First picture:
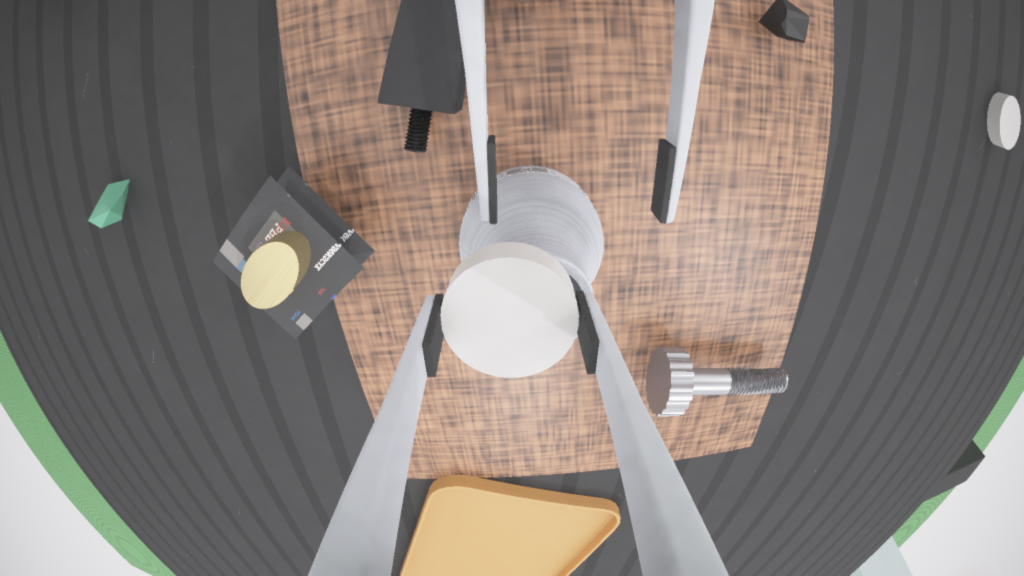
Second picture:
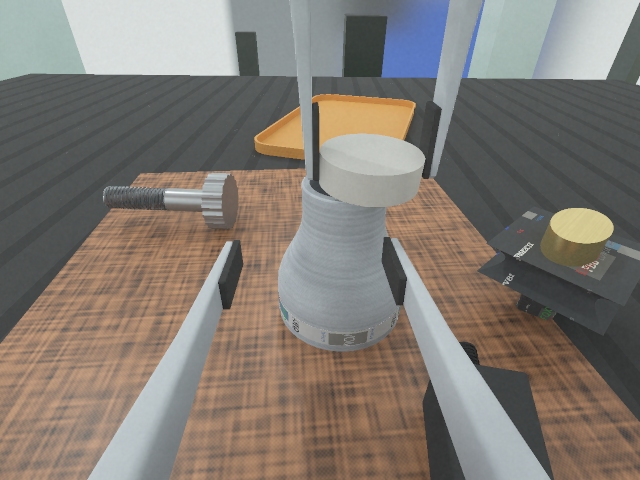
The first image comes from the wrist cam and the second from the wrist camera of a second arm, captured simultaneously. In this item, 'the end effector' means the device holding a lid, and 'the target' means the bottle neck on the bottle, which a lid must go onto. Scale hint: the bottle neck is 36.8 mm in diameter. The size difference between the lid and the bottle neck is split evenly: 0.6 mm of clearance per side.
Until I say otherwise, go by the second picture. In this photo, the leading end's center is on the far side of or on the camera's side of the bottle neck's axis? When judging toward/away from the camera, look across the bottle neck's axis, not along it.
camera's side
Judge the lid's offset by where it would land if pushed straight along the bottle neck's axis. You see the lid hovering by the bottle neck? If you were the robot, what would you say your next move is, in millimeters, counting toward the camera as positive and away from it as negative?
-1.5 mm
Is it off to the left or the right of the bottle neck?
right
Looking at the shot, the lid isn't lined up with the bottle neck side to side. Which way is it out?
Right
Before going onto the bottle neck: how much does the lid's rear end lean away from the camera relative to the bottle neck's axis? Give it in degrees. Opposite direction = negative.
-2
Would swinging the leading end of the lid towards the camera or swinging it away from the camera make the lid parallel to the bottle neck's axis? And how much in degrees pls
towards, 2°
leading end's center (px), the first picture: (510, 301)
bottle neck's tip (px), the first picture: (538, 307)
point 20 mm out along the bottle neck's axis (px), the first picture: (542, 342)
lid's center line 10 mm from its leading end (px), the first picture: (509, 317)
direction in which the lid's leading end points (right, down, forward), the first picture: [0.02, -0.44, 0.90]
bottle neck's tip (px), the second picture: (345, 181)
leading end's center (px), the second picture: (367, 182)
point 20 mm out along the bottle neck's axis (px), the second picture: (347, 134)
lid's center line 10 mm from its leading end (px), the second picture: (371, 159)
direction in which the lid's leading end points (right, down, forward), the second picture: [-0.04, 0.80, 0.60]
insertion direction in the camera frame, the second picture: [0.00, 0.82, 0.57]
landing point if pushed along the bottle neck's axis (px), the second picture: (367, 184)
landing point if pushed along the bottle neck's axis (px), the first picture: (510, 300)
